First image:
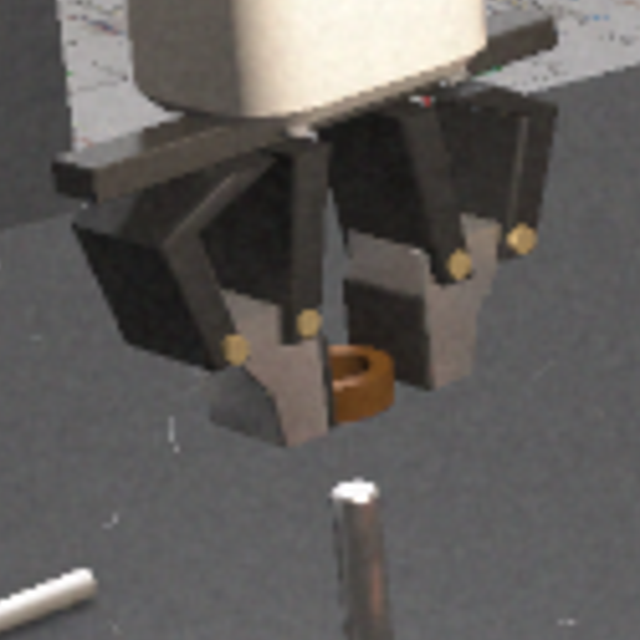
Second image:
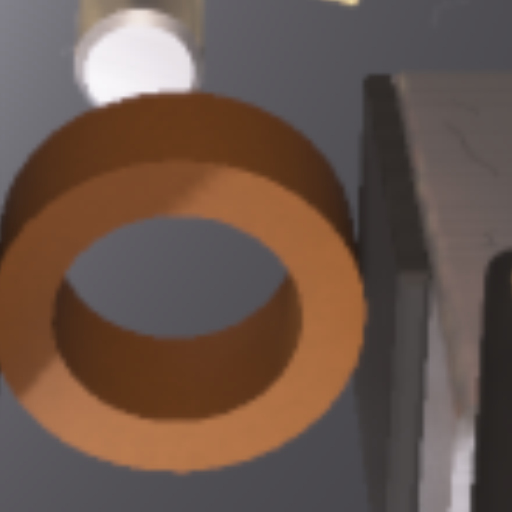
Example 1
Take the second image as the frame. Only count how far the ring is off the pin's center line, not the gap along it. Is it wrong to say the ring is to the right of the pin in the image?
No
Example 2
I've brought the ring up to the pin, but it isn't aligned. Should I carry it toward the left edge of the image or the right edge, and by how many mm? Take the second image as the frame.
The left edge, 2.2 mm
